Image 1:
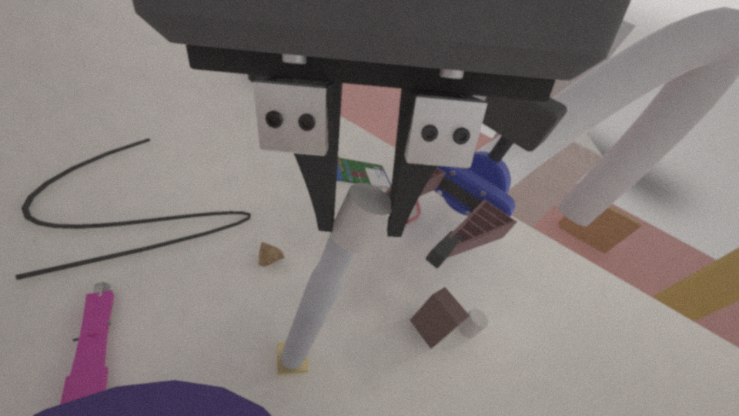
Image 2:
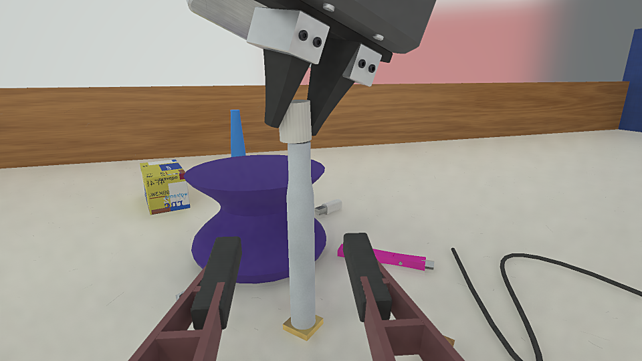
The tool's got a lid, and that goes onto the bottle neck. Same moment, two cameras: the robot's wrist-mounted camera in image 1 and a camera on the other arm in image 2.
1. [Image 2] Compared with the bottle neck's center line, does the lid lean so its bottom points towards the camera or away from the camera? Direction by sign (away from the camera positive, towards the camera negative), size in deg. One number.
+2
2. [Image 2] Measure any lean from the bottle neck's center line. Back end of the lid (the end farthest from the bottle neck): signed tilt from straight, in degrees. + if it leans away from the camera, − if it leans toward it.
-2°
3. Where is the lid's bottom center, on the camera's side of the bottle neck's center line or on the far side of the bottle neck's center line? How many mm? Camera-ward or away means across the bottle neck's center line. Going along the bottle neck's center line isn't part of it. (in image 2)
Camera's side, 0.5 mm
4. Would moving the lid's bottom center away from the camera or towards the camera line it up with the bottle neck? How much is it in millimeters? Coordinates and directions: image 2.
Away, 0.5 mm
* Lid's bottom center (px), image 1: (351, 235)
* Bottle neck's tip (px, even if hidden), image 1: (346, 235)
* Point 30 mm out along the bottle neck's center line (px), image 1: (373, 175)
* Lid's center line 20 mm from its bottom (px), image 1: (371, 198)
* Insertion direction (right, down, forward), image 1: [-0.34, 0.72, 0.60]
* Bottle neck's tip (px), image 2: (299, 141)
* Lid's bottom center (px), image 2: (295, 139)
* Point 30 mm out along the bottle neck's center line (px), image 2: (297, 83)
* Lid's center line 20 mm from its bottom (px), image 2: (293, 101)
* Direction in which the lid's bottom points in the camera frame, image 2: [0.04, 0.94, 0.33]
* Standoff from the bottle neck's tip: 1.1 mm
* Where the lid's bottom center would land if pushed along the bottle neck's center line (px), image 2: (296, 141)
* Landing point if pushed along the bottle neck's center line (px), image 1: (350, 237)
